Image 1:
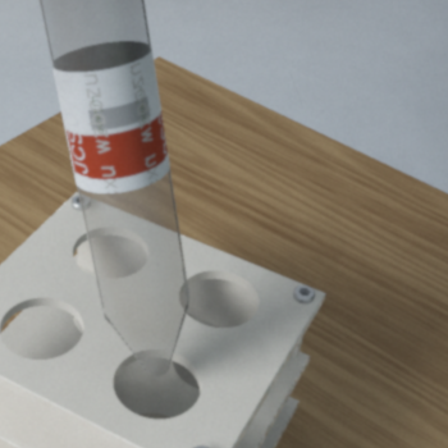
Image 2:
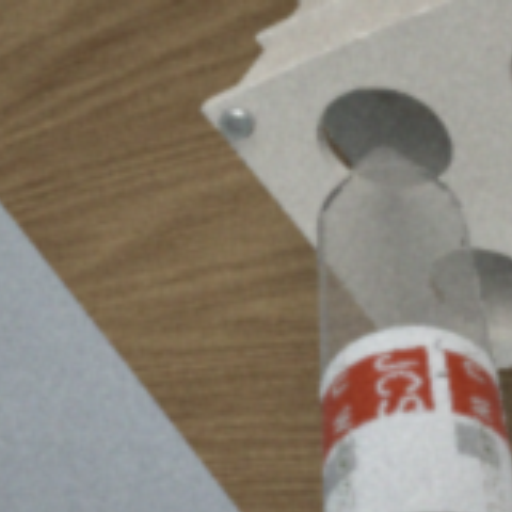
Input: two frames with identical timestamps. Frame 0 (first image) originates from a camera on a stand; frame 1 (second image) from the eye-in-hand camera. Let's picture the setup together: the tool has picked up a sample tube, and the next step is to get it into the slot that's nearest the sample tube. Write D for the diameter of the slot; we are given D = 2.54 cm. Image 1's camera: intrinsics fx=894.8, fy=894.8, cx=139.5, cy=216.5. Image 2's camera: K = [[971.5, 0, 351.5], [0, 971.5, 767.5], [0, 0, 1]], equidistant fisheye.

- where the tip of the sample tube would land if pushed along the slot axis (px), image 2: (389, 147)
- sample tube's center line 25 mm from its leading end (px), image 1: (144, 294)
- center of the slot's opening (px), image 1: (157, 383)
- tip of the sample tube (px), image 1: (157, 369)
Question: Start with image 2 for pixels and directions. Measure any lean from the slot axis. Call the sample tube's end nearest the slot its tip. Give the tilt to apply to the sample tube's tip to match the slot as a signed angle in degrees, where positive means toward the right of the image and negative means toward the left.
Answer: +16°
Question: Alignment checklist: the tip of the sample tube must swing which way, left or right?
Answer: right
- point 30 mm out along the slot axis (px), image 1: (163, 310)
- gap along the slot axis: 0.0045 m
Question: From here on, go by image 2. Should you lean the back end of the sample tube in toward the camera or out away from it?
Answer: away
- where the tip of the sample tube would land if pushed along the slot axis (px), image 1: (157, 380)
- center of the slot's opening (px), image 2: (383, 144)
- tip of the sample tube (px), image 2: (382, 159)
